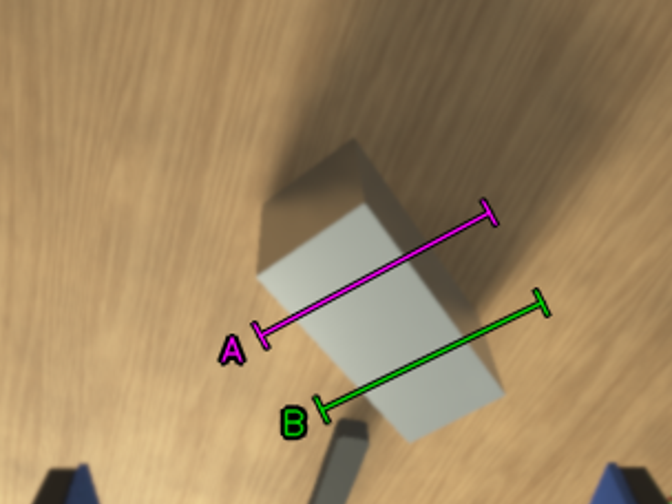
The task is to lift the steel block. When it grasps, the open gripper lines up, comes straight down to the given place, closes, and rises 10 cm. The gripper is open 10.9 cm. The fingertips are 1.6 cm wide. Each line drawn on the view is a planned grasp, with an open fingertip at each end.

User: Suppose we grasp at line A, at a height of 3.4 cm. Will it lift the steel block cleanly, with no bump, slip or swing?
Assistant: No
